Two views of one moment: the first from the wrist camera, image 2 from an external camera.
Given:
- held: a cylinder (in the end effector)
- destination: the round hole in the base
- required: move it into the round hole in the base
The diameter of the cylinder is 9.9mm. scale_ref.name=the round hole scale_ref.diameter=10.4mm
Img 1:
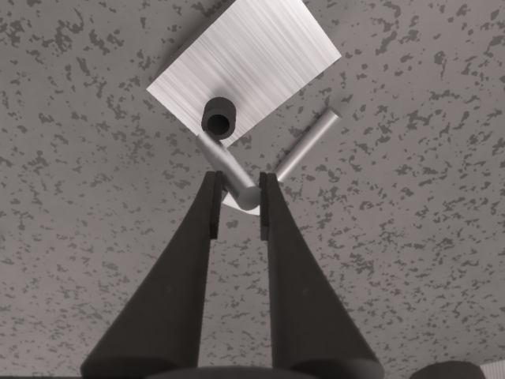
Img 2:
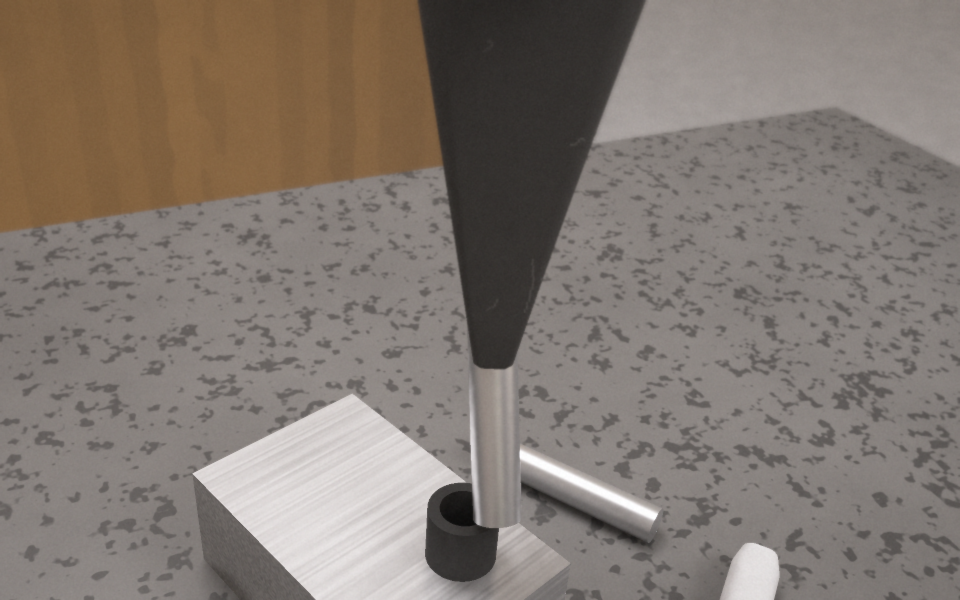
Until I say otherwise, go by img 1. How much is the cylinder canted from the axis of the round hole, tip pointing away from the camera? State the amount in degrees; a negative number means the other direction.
9
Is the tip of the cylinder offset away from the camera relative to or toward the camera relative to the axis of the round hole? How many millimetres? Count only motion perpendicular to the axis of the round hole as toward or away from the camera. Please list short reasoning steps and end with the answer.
Img 1: tip at (205, 140), round hole at (218, 124)
Img 2: tip at (497, 518), round hole at (464, 508)
Let g be the gap along the axis, d the offset away from img 1's camera, and s the offset to the right in img 1
s ≈ -4.4 mm
In img 1 it looks 8.0 mm out along the axis: 0.45 g + 0.89 d + 0.03 s = 8.0
In img 2 it looks -1.4 mm out along the axis: 0.71 g - 0.08 d + 0.7 s = -1.4
Solving: g = 3.2 mm, d = 7.5 mm
=> Away, 7.5 mm
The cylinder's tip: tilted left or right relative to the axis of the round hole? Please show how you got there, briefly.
Tip at (205, 140)
50 mm back along its center line: (247, 195)
If it were straight, that would be at (192, 210)
The difference has a component of 52.2 px right
At about 2.87 px/mm, that's 52.2 / 2.87 = 18.2 mm
Its rear end leans asin(18.2 / 50) = 21° that way, so its tip points left
=> Left
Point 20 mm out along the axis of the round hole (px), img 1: (215, 146)
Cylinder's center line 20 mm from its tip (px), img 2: (494, 423)
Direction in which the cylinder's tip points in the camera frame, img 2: [0.03, 0.98, 0.18]
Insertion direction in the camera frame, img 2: [-0.06, 0.84, 0.54]
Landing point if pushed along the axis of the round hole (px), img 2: (496, 529)
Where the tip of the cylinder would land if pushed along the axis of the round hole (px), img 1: (206, 137)
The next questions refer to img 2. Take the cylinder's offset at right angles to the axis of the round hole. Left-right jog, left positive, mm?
7.0 mm
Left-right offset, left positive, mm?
-7.0 mm
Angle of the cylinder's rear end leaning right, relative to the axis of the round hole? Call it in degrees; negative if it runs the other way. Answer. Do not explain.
-7
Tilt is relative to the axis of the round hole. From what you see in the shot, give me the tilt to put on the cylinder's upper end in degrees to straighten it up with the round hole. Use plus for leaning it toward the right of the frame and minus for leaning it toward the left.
7°
